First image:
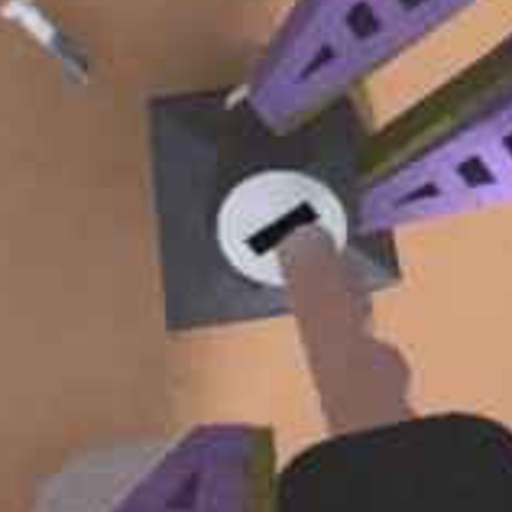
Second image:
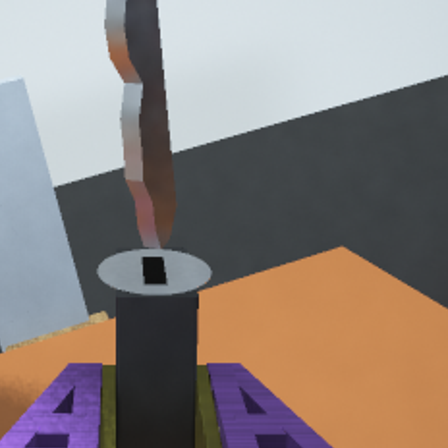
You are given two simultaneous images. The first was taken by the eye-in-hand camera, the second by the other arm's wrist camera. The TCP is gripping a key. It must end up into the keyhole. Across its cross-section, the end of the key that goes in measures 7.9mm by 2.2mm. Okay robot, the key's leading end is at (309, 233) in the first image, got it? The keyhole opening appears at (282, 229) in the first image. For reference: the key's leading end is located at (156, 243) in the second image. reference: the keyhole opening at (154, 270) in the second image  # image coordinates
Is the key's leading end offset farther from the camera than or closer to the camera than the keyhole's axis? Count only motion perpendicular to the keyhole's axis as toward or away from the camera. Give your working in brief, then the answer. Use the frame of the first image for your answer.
The first image: tip at (309, 233), keyhole at (282, 229)
The second image: tip at (156, 243), keyhole at (154, 270)
Let g be the gap along the axis, d the offset away from the first image's camera, and s the offset to the right in the first image
s ≈ 2.9 mm
In the first image it looks 0.3 mm out along the axis: 0.49 g + 0.87 d - 0.02 s = 0.3
In the second image it looks 3.1 mm out along the axis: 0.92 g + 0.22 d - 0.33 s = 3.1
Solving: g = 5.0 mm, d = -2.4 mm
Final answer: closer
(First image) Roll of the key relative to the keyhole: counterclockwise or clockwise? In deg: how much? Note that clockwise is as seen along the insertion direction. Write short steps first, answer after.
Across its tip, its midline runs from (298, 236) to (320, 231)
Matched to the keyhole, that would run from (300, 240) to (318, 227)
So it's rolled about 28° clockwise
Final answer: 28 degrees clockwise
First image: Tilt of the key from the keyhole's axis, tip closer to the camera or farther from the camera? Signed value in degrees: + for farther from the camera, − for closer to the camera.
0
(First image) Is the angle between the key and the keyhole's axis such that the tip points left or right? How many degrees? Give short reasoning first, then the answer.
Tip at (309, 233)
30 mm back along its center line: (376, 420)
If it were straight, that would be at (308, 421)
The difference has a component of 68.5 px right
At about 12.6 px/mm, that's 68.5 / 12.6 = 5.4 mm
Its back end leans asin(5.4 / 30) = 10° that way, so its tip points left
Final answer: 10 degrees left
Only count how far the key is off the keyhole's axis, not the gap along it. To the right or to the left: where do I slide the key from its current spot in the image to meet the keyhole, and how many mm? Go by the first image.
To the left, 2.9 mm
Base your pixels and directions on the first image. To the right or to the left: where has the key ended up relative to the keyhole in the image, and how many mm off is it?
To the right, 2.9 mm
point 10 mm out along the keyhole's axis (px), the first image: (279, 278)
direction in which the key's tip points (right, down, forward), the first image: [-0.17, -0.35, 0.92]
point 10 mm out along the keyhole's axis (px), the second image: (154, 192)
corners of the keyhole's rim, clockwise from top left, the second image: (141, 257), (163, 257), (167, 285), (144, 285)
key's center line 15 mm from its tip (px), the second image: (143, 121)
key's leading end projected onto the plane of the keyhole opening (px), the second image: (156, 283)
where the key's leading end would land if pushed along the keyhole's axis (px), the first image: (309, 210)
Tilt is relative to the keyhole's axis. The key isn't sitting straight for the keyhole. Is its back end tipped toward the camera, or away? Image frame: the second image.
Toward
